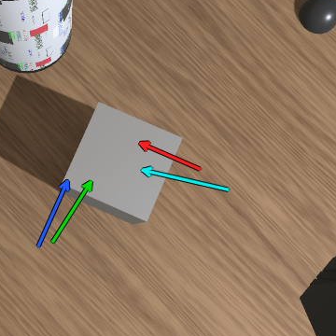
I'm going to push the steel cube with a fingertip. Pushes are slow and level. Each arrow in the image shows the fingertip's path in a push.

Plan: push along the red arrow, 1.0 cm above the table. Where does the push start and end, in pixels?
From (199, 168) to (140, 143)

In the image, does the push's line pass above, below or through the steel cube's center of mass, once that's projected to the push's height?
Above it

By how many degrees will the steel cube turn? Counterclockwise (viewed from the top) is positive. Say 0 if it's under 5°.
30
